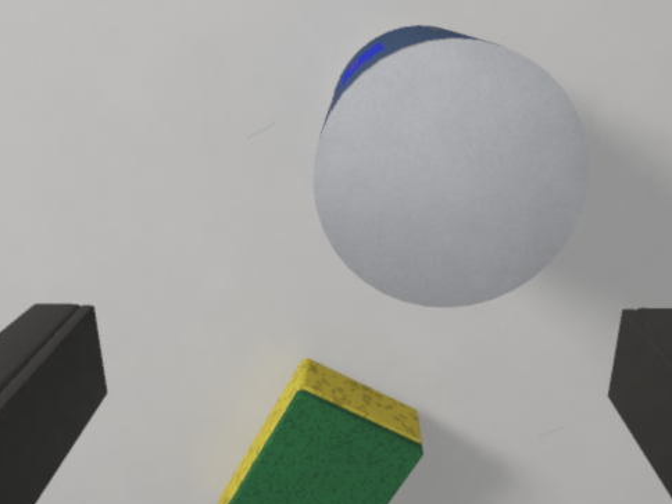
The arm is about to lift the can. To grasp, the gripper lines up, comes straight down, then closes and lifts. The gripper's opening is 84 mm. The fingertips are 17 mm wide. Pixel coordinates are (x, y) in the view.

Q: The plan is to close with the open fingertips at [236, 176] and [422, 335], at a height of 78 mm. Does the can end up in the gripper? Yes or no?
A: No
